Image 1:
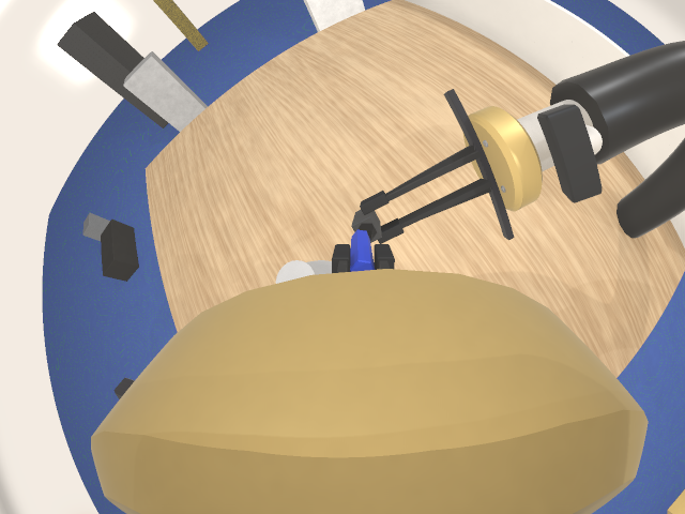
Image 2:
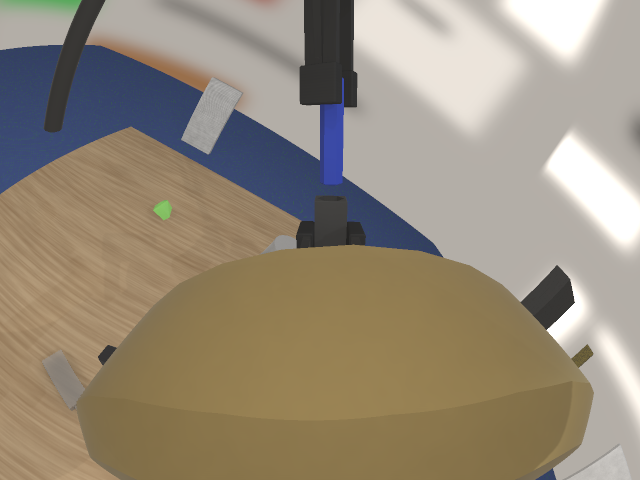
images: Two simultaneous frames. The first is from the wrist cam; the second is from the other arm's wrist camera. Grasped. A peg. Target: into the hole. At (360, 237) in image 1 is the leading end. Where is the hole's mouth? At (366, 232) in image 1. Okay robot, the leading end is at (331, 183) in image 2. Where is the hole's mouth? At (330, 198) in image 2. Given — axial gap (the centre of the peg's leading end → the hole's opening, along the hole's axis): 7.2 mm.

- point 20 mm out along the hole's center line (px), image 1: (365, 241)
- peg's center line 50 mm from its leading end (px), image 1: (362, 267)
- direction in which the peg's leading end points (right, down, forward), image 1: [0.05, -0.34, 0.94]
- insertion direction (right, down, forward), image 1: [0.11, -0.37, 0.92]
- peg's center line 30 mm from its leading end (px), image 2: (331, 126)
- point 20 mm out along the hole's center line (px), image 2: (331, 159)
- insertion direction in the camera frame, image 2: [0.00, 0.93, 0.37]
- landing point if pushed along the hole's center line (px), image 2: (330, 196)
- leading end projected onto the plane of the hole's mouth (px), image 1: (361, 234)
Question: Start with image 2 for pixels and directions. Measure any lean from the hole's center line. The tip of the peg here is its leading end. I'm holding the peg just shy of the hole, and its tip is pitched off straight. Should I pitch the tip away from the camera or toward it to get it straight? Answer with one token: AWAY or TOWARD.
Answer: TOWARD
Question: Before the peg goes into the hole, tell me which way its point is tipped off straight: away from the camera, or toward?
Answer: Away
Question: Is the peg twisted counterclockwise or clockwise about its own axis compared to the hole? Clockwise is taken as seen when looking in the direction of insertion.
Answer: clockwise
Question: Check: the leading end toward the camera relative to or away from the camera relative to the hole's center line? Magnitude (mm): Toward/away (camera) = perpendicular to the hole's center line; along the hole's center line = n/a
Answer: away, 4.1 mm
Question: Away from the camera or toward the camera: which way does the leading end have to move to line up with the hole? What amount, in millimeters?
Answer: toward, 4.1 mm
